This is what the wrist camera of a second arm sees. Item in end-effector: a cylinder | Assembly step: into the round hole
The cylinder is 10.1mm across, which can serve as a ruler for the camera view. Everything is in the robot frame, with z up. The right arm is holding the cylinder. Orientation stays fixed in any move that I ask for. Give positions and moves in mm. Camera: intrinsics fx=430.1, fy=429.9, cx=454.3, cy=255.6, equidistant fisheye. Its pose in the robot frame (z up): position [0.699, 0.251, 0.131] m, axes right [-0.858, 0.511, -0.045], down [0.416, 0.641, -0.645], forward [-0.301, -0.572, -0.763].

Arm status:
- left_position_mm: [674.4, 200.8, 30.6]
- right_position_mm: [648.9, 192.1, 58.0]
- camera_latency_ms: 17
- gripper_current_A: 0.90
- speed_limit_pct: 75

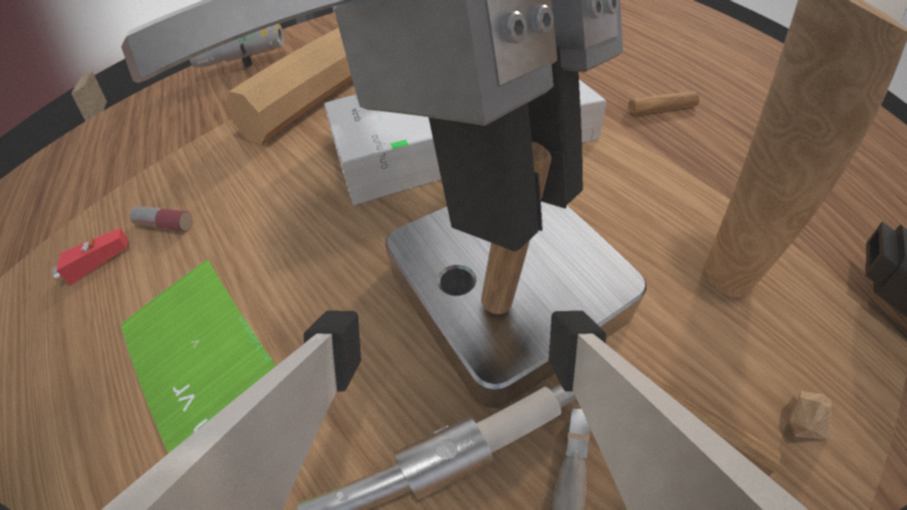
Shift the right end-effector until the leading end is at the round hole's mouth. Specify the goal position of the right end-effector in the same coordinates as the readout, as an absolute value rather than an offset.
[654.6, 177.2, 57.5]
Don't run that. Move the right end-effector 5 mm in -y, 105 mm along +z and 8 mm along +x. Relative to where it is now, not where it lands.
[8.0, -5.0, 105.0]
